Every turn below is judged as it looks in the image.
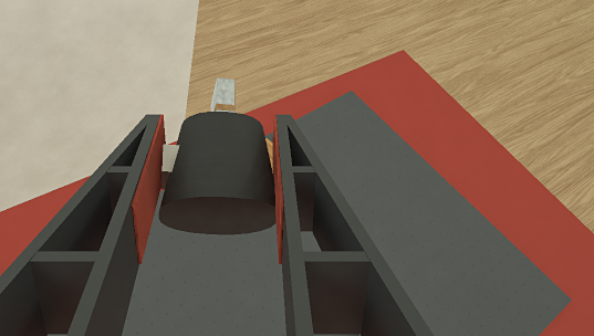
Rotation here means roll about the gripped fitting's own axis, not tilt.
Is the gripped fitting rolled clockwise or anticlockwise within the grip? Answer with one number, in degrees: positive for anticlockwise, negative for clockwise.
-10
